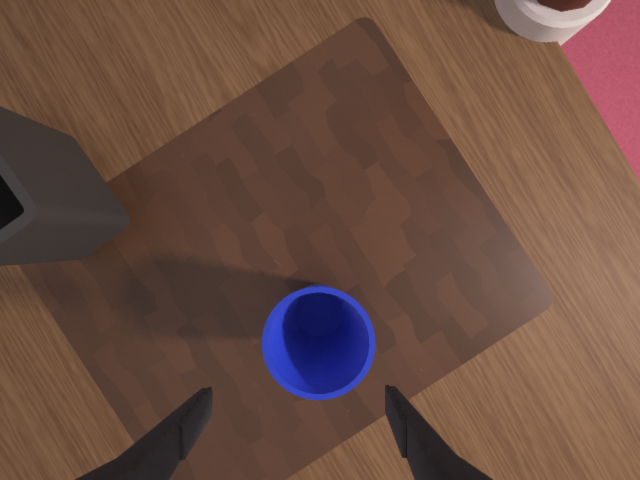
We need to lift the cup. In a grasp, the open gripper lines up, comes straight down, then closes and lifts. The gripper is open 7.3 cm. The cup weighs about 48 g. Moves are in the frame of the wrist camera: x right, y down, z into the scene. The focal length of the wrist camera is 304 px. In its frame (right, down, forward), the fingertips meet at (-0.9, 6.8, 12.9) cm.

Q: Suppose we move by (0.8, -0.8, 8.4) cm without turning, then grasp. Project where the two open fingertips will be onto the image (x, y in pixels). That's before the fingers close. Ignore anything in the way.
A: (266, 326) and (370, 325)

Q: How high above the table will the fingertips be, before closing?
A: 4.5 cm

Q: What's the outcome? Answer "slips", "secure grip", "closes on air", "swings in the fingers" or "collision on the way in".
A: secure grip

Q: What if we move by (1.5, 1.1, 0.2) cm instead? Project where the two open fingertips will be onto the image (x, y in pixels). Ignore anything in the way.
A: (249, 423) and (419, 421)

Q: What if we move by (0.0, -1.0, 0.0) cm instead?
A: (212, 377) and (384, 375)
